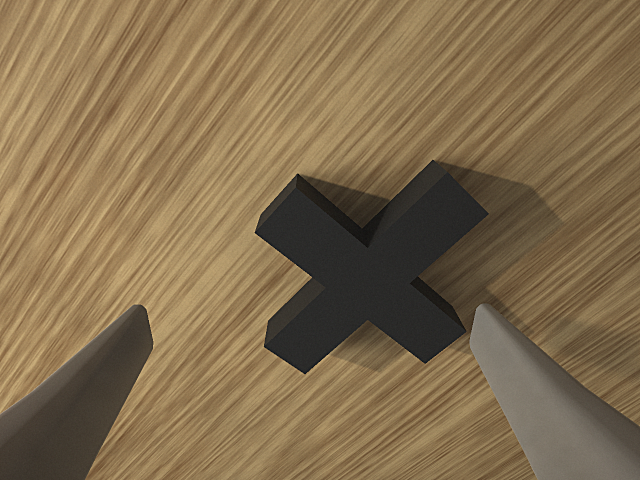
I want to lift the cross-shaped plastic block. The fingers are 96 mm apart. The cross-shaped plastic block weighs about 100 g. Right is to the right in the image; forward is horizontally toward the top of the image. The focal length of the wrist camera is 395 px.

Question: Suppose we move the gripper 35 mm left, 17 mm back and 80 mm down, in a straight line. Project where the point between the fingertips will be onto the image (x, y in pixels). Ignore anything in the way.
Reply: [242, 254]

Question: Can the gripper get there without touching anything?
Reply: No
